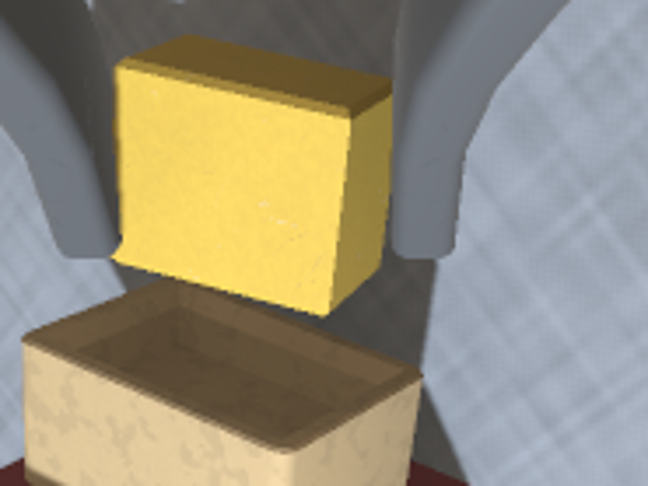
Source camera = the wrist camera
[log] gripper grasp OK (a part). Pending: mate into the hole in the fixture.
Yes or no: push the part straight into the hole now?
No. Roll the part 13.4° clockwise, as seen from its tail end. Shift the part 1.8 mm left and 2.4 mm closer to the camera. Then slide it straight in.
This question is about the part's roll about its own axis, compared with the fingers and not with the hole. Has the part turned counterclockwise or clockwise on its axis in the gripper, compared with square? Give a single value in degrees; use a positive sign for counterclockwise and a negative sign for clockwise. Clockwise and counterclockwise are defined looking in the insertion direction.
-20.4
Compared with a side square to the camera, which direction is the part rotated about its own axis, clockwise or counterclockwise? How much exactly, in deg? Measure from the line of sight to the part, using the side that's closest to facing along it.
22.3° clockwise
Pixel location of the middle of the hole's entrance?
[225, 353]
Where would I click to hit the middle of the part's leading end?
[247, 268]
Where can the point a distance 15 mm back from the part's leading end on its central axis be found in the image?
[258, 130]
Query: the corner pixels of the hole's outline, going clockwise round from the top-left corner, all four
[67, 336], [180, 290], [380, 369], [277, 426]
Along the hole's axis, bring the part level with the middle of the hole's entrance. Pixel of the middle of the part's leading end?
[241, 345]
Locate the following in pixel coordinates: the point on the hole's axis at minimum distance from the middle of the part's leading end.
[230, 275]
